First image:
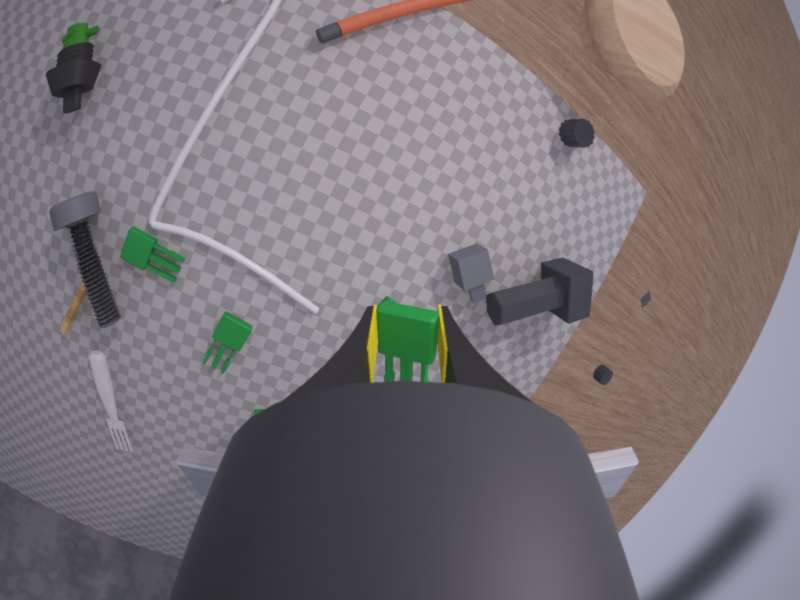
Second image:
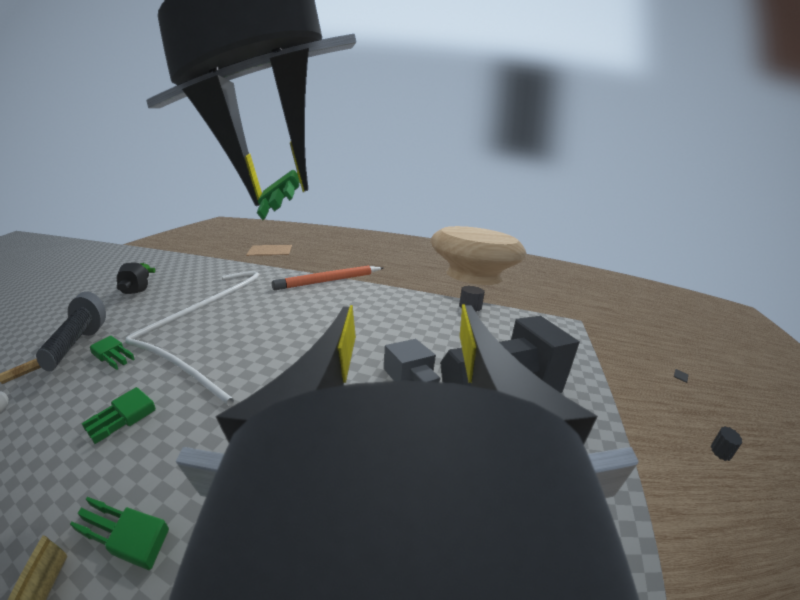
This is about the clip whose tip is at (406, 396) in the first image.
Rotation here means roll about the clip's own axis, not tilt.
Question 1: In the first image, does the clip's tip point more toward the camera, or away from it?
away
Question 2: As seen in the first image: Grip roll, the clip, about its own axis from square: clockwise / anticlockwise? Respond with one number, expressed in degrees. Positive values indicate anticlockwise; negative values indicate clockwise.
-20
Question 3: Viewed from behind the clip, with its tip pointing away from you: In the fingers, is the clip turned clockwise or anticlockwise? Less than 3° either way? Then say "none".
clockwise
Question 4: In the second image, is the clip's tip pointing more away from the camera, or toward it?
toward
